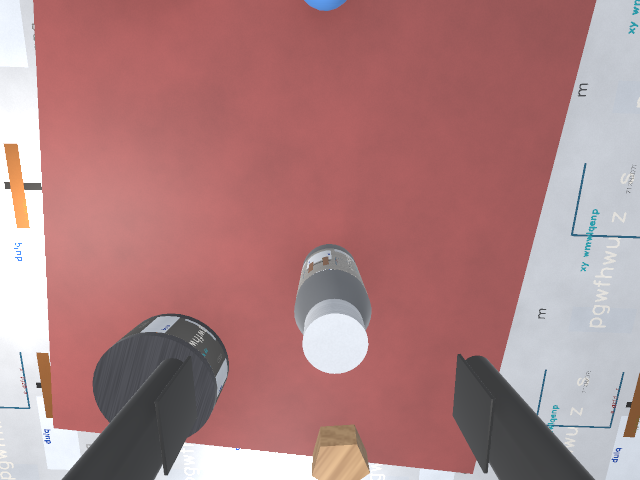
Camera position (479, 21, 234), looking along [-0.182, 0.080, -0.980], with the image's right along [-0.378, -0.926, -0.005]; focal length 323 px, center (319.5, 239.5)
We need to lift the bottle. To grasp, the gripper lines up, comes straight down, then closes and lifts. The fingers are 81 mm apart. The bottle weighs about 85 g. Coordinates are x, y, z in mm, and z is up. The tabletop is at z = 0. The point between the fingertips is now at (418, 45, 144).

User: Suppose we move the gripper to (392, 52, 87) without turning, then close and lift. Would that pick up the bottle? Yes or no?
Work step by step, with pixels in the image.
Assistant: Open fingertips: (249, 362) and (410, 360)
Their height above the table: 87 mm
Way in: clear.
The fingers overlap it by 21 mm from their tips.
They meet a corner or a slope.
That's too steep for friction to hold.
Answer: No

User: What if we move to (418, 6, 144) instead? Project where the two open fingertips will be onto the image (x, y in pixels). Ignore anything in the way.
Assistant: (310, 344) and (579, 341)

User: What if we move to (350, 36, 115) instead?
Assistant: (308, 466) and (494, 465)
